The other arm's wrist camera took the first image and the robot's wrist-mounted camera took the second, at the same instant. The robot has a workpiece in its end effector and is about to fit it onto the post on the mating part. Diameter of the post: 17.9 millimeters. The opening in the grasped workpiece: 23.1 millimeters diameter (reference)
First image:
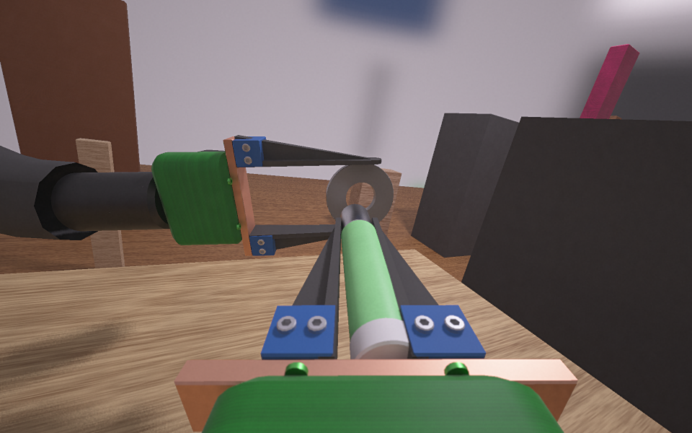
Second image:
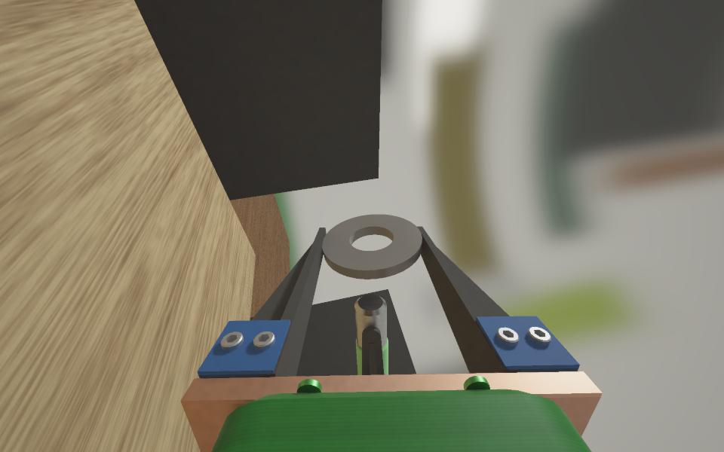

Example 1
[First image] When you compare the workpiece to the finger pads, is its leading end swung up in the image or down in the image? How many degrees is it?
Unclear from this view: somewhere between 18° up and 16° down. I'd look again from closer, or from another side.
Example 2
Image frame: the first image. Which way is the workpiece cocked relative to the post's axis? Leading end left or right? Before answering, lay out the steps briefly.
Leading end at x=360, y=197
10 mm back along its center line: x=357, y=194
If it were straight, that would be at x=359, y=193
The difference has a component of 1.9 px left
At about 1.28 px/mm, that's 1.9 / 1.28 = 1.5 mm
Its rear end leans asin(1.5 / 10) = 9° that way, so its leading end points right
So: right
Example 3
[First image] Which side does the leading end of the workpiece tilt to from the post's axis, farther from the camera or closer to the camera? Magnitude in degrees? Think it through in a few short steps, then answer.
Leading end at x=360, y=197
10 mm back along its center line: x=357, y=194
If it were straight, that would be at x=359, y=193
The difference has a component of 0.2 px farther from the camera
At about 1.22 px/mm, that's 0.2 / 1.22 = 0.2 mm
Its rear end leans asin(0.2 / 10) = 1° that way, so its leading end points closer to the camera
So: closer, 1°
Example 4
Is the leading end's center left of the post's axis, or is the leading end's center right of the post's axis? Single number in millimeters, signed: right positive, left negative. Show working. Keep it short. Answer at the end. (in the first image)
Leading end at x=360, y=197, post at x=354, y=216
Gap along the axis ≈ 30.3 mm
Pushed straight on, it lands at x=366, y=212
Its miss has a component of 12.5 px right
Scale that way ≈ 1.57 px/mm
Offset = 12.5 / 1.57 = 8.0 mm
So: 8.0
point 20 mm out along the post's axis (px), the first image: x=351, y=205
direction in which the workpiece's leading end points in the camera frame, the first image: [0.19, 0.32, -0.93]
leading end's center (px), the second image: x=372, y=246
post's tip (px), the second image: x=370, y=302
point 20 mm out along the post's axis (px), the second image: x=369, y=271
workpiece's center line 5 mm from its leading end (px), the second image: x=371, y=238
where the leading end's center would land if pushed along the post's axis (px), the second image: x=373, y=293
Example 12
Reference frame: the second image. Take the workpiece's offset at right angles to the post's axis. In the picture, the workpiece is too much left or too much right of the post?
Too much right
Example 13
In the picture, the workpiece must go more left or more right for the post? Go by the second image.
More left
